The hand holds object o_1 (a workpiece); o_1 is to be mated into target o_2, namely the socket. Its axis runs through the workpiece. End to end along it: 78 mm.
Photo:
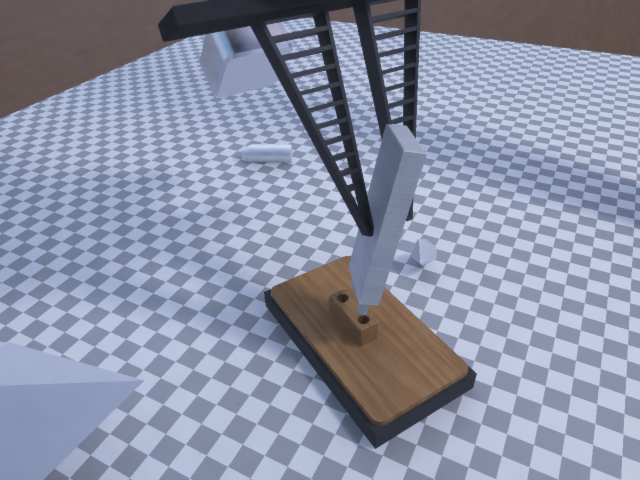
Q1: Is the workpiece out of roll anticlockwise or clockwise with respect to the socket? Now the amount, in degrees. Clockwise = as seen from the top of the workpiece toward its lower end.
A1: 26° clockwise

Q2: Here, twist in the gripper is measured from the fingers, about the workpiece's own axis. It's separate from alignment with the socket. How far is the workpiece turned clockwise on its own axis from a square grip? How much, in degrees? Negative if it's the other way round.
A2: 26

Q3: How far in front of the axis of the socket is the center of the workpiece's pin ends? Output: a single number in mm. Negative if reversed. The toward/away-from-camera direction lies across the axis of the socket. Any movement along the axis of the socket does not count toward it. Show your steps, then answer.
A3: Lower end at (358, 300), socket at (352, 308)
Gap along the axis ≈ 8.2 mm
Pushed straight in, it lands at (357, 313)
Its miss has a component of 5.1 px toward the viewer
Scale that way ≈ 1.56 px/mm
Offset = 5.1 / 1.56 = 3.3 mm
=> 3.3

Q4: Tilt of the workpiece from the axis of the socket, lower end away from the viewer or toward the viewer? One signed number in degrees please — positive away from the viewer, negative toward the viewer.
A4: -7

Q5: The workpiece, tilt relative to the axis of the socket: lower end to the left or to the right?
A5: left

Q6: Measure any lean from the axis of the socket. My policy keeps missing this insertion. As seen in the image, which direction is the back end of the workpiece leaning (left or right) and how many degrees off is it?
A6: Right, 11 degrees

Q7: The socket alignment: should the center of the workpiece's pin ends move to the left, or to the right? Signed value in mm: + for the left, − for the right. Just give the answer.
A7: 2.4

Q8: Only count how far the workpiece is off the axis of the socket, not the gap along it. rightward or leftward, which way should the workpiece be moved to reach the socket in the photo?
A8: leftward
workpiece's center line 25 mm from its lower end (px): (371, 255)
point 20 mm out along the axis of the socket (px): (353, 276)
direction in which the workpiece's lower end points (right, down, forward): [-0.18, 0.83, 0.52]
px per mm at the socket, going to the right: 2.2
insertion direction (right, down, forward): [0.02, 0.79, 0.61]
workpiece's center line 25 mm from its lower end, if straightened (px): (360, 257)
